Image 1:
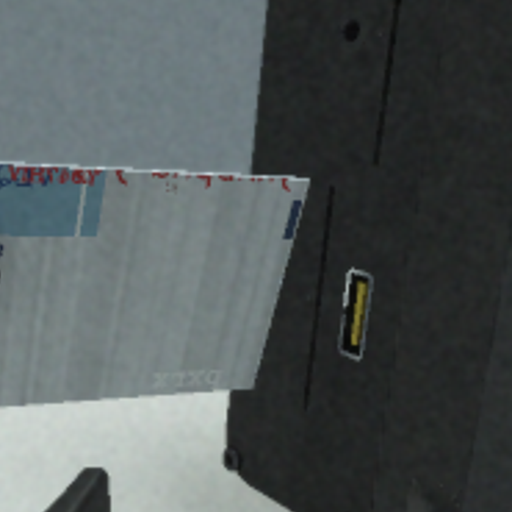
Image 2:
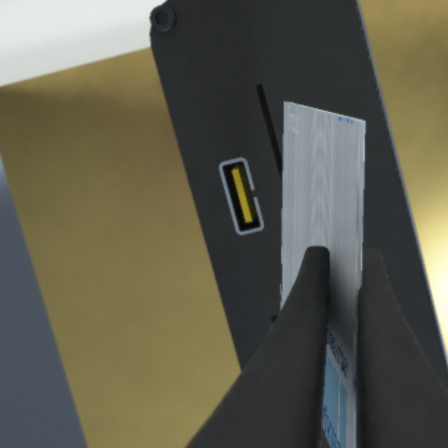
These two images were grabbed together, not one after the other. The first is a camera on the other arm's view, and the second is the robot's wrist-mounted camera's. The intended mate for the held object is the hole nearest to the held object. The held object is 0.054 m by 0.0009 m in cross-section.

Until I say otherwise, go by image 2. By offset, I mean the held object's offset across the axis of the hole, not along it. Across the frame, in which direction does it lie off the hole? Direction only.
right

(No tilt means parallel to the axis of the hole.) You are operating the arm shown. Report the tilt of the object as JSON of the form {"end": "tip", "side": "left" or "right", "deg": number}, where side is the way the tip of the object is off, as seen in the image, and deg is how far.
{"end": "tip", "side": "left", "deg": 12.8}

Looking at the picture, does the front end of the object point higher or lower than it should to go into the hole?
lower

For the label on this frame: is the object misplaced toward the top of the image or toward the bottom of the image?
Bottom

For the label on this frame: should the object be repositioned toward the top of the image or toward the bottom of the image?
Top

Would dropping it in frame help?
No

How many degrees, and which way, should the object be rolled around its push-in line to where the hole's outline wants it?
15.8° counterclockwise.

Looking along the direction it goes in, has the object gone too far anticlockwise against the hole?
No

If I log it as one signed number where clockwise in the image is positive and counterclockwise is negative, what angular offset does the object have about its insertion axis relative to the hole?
15.8°
